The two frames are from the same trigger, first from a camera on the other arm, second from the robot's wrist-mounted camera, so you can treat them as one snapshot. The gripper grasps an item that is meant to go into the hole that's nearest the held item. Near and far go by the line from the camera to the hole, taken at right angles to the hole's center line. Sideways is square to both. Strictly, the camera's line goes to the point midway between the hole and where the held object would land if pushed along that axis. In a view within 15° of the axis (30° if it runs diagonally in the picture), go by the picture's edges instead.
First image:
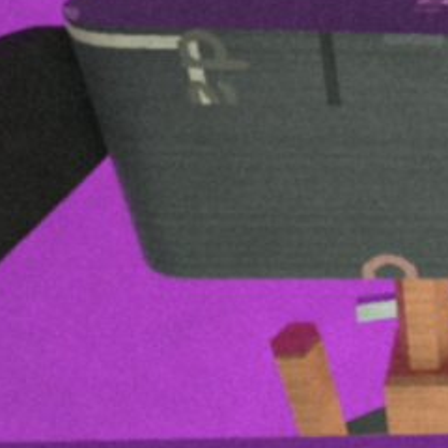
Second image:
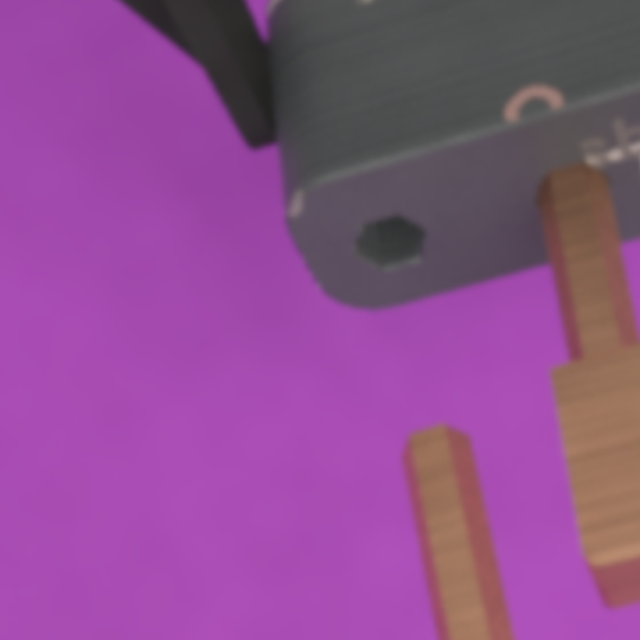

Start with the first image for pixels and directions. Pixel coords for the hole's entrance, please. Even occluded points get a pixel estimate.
(250, 214)
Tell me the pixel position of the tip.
(294, 337)
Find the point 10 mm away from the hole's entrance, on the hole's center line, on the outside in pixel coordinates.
(263, 269)
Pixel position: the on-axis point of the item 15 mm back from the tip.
(312, 397)
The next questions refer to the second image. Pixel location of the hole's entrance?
(391, 243)
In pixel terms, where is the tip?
(434, 441)
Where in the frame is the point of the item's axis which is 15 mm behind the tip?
(458, 554)
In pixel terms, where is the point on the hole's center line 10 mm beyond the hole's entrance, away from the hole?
(400, 310)
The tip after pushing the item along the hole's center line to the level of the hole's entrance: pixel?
(408, 255)
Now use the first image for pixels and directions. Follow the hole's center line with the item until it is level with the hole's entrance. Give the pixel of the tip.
(267, 201)
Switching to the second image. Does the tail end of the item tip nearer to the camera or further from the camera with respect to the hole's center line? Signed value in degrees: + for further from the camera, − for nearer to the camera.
1
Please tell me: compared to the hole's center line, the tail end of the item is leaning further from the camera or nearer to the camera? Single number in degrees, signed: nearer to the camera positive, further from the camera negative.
-1
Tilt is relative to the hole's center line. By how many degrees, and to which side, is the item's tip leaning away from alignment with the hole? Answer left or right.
3 degrees, left
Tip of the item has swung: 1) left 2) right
1
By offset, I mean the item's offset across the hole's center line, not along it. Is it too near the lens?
No
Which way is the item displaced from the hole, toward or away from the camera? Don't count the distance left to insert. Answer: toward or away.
away
